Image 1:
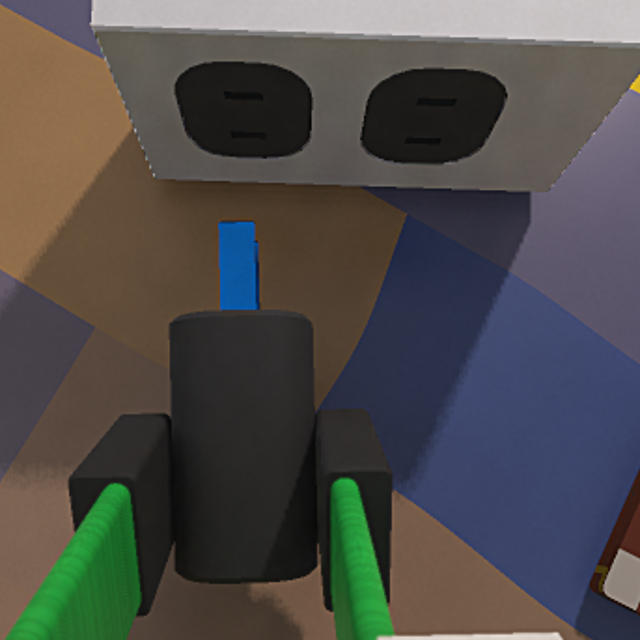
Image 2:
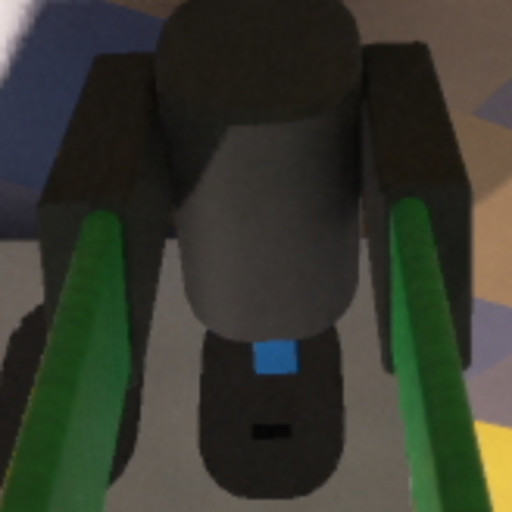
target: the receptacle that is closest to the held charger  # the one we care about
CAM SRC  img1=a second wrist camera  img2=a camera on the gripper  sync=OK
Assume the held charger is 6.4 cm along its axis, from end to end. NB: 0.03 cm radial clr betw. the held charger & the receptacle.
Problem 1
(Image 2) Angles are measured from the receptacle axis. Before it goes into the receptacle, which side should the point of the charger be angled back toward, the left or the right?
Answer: It should be angled back toward the left.
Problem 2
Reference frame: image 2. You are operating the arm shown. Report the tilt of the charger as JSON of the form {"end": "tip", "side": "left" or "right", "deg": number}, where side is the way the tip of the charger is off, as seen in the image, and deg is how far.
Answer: {"end": "tip", "side": "right", "deg": 4}
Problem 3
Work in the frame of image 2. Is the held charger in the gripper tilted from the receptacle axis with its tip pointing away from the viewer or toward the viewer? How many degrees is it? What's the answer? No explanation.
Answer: toward, 7 degrees
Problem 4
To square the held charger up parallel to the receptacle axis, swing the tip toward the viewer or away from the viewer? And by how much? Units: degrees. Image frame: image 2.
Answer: away, 7 degrees
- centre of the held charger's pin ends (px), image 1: (239, 232)
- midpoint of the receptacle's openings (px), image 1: (246, 116)
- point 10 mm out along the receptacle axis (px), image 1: (243, 165)
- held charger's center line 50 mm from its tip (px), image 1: (245, 498)
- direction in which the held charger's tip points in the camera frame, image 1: [-0.02, -1.00, 0.00]
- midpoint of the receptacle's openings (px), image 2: (271, 388)
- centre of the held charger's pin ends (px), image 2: (275, 327)
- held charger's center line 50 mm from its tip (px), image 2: (262, 113)
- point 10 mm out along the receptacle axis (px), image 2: (273, 363)
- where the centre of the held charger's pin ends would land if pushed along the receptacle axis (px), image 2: (272, 386)
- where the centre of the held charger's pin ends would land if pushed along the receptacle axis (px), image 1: (245, 117)
